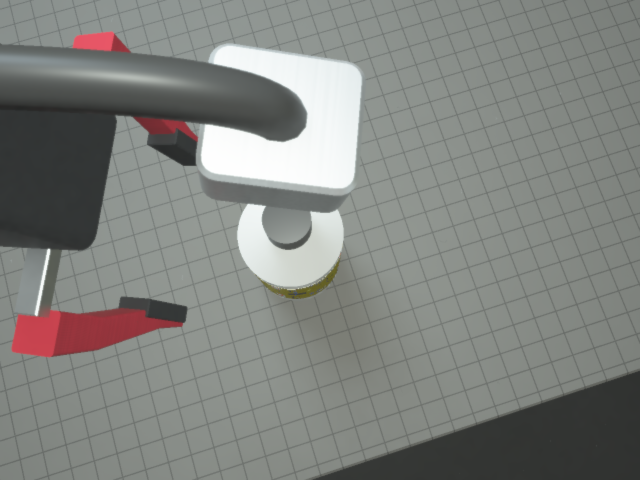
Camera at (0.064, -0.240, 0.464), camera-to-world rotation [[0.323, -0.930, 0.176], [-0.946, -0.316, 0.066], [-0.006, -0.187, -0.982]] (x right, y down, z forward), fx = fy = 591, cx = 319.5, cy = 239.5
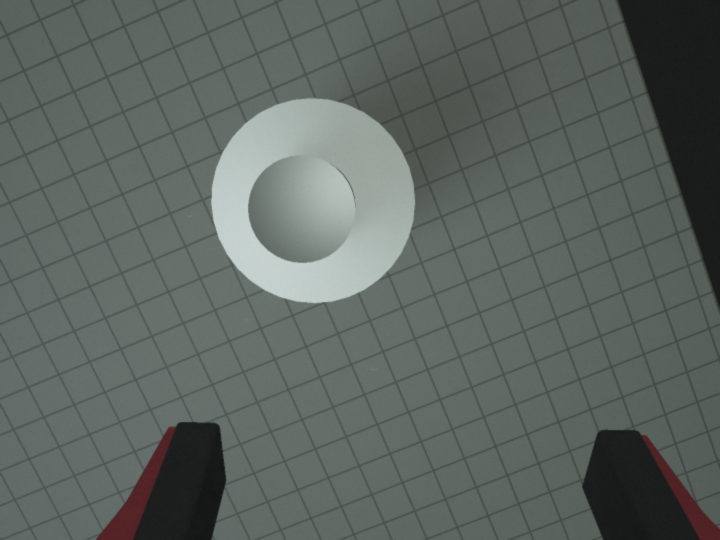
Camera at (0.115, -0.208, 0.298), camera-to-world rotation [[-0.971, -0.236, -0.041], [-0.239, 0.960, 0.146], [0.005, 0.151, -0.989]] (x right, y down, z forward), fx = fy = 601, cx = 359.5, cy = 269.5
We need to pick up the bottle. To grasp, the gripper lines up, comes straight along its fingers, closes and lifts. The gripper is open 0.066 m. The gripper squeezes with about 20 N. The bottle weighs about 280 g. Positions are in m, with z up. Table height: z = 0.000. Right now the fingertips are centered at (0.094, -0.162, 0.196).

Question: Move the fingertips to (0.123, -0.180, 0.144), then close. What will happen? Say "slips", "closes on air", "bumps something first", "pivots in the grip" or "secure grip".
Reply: closes on air

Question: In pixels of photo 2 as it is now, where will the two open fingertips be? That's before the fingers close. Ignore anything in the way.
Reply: (171, 275) and (426, 280)

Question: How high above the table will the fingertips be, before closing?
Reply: 0.144 m

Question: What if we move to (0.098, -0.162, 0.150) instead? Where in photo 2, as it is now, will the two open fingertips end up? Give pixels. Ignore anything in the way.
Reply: (249, 368) and (506, 373)

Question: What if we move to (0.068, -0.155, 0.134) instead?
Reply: (356, 397) and (586, 401)

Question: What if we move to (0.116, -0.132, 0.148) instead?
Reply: (160, 456) and (409, 460)

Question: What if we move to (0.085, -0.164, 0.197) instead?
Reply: (274, 457) and (642, 464)
